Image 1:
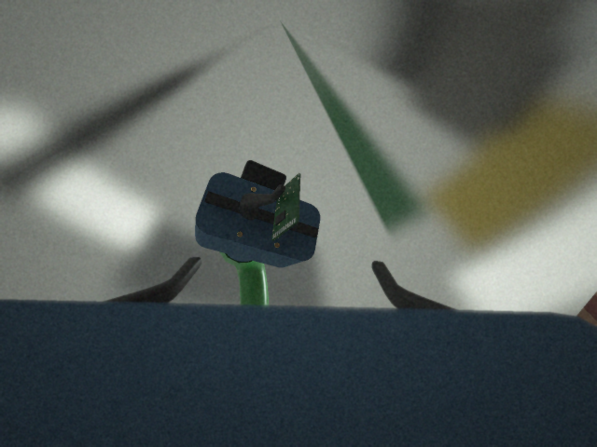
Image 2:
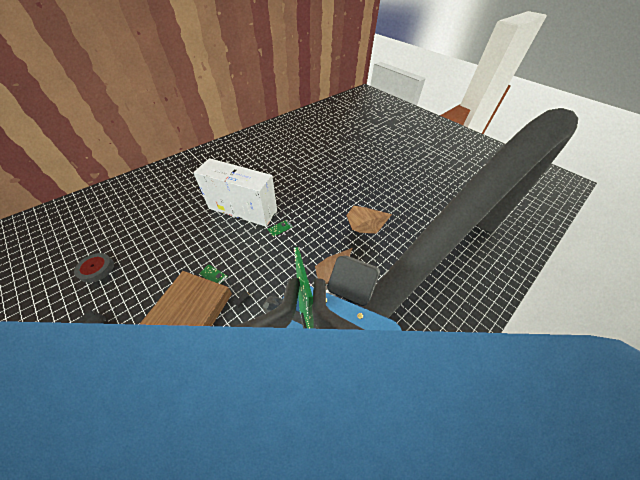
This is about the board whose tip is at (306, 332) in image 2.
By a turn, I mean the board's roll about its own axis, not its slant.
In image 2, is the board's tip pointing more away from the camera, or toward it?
away

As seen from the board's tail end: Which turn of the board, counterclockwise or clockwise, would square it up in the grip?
clockwise
